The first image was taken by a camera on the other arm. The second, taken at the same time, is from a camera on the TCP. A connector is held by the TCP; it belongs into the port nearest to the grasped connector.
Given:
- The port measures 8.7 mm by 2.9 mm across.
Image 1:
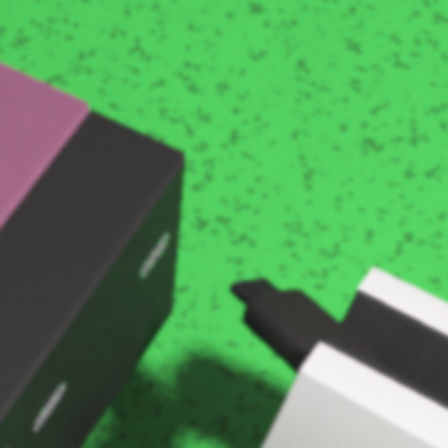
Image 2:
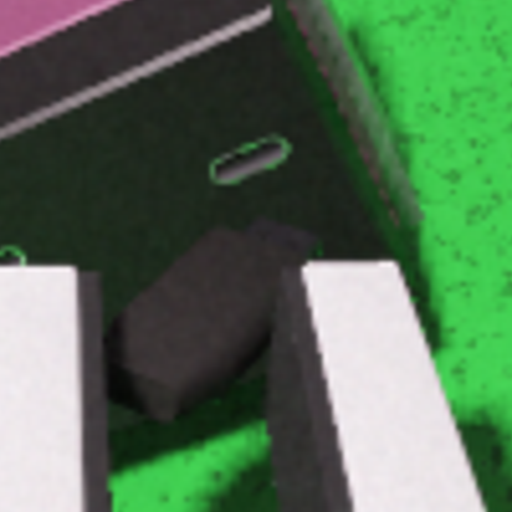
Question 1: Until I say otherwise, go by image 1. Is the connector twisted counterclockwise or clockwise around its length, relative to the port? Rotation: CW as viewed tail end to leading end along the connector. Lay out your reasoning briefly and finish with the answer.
Across its leading end, its midline runs from (245, 290) to (249, 278)
Matched to the port, that would run from (248, 289) to (246, 279)
So it's rolled about 28° clockwise
=> clockwise
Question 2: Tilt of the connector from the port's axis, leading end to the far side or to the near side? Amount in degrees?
far side, 30°
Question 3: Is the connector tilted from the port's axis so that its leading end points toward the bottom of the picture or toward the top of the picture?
up
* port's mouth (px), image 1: (154, 255)
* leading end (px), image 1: (247, 284)
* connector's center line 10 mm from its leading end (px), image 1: (282, 315)
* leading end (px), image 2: (288, 234)
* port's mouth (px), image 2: (249, 160)
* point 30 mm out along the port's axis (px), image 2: (277, 326)
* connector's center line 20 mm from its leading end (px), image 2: (198, 327)
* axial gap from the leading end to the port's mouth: 16.6 mm
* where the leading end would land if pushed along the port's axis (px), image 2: (271, 150)
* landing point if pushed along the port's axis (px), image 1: (162, 243)
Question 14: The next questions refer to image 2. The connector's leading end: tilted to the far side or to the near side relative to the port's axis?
far side
